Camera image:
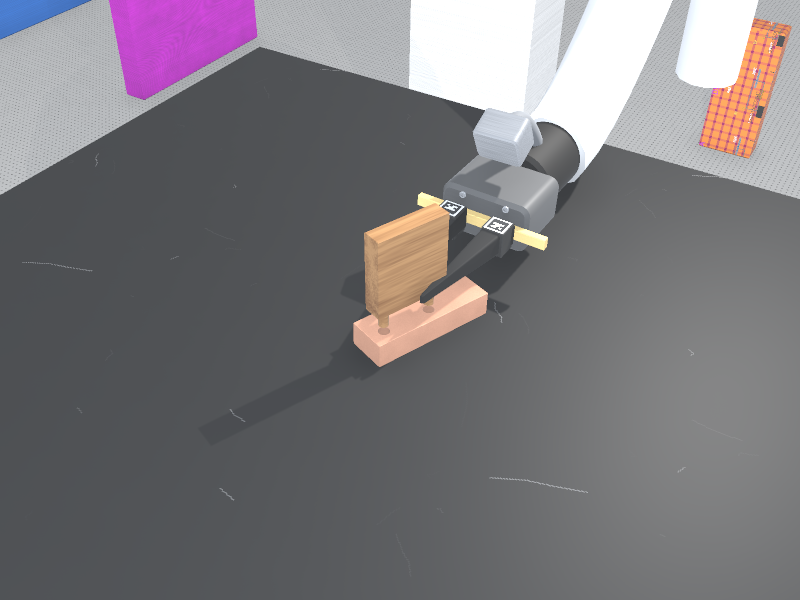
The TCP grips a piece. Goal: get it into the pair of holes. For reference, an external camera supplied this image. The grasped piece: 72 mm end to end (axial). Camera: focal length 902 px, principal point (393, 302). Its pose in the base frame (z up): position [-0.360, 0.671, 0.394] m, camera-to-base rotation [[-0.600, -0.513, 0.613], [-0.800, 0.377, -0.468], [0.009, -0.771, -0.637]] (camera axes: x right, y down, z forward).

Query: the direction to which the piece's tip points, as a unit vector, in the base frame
[-0.01, -0.01, -1.00]
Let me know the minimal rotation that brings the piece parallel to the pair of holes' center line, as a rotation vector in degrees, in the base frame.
[0, 0, 0]
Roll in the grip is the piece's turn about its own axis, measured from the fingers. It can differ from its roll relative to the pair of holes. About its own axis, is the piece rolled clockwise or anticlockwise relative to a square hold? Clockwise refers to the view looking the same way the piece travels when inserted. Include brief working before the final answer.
Across its tip, its midline runs from (379, 327) to (432, 301)
Square in the fingers, that would run from (388, 332) to (423, 296)
So it's rolled about 21° clockwise
So: Clockwise
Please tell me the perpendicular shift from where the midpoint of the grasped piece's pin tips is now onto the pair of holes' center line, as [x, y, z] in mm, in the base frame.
[-0.2, -0.2, 0.0]
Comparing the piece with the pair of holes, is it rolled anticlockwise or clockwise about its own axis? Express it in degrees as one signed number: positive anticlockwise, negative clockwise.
0
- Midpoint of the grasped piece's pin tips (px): (406, 313)
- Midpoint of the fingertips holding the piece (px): (406, 293)
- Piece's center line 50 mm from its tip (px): (407, 252)
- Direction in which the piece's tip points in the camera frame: [0.00, 0.77, 0.64]
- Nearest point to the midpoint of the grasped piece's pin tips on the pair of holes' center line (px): (406, 313)
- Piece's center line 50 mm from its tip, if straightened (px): (407, 252)
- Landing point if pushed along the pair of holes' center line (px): (406, 320)
